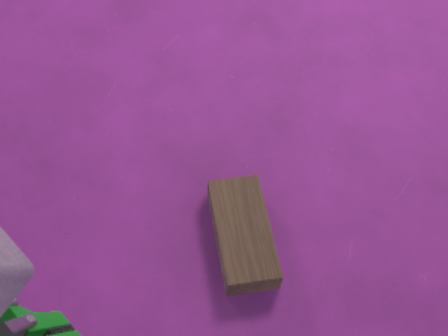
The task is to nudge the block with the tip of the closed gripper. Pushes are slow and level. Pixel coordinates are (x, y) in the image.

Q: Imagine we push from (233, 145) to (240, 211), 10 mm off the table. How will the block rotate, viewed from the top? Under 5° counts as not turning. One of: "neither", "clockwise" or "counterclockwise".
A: neither

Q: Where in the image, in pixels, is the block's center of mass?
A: (242, 233)

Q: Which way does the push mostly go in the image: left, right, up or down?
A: down
